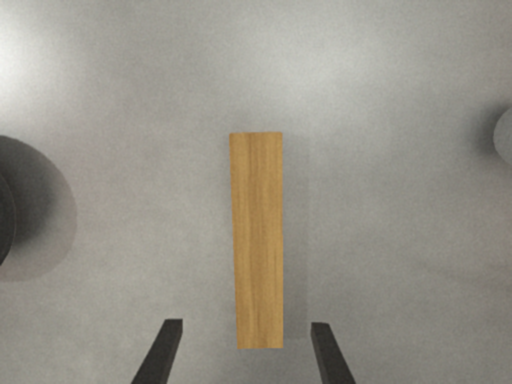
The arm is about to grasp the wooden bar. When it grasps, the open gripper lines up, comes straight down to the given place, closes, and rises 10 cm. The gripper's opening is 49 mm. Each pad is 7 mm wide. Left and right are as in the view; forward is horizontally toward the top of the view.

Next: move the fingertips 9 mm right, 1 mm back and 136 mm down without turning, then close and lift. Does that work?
Yes

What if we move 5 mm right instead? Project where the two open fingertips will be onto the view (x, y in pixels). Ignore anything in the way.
(195, 324) and (323, 327)
